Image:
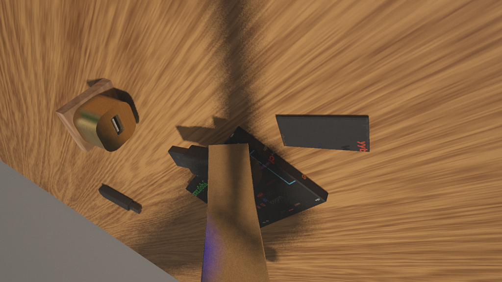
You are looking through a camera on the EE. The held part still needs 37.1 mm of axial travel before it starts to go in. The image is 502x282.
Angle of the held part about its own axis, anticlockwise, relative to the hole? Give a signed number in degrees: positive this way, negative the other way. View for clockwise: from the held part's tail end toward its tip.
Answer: 3
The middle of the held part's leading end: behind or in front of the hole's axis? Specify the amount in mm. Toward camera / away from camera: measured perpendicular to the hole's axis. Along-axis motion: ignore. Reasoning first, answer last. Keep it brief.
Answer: Tip at (174, 155), hole at (117, 124)
Gap along the axis ≈ 37.1 mm
Pushed straight in, it lands at (119, 134)
Its miss has a component of 5.8 px away from the viewer
Scale that way ≈ 1.24 px/mm
Offset = 5.8 / 1.24 = 4.7 mm
=> 4.7 mm behind
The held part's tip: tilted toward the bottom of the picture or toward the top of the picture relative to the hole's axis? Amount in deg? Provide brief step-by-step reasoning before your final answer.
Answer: Tip at (174, 155)
50 mm back along its center line: (257, 172)
If it were straight, that would be at (260, 189)
The difference has a component of 14.3 px toward the top of the picture
At about 2.12 px/mm, that's 14.3 / 2.12 = 6.7 mm
Its tail end leans asin(6.7 / 50) = 8° that way, so its tip points toward the bottom of the picture
=> 8° down
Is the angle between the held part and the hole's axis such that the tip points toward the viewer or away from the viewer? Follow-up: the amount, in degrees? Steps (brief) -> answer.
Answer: If it were straight, the held part would be seen about 63° from end-on
It's seen about 47° from end-on
Its tail end leans 63 - 47 = 16° toward the viewer, so its tip points away from the viewer
=> 16° away
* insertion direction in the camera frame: [-0.92, -0.32, 0.23]
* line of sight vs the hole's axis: 50°
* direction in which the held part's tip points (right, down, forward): [-0.88, -0.13, 0.46]
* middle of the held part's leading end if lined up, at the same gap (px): (174, 146)
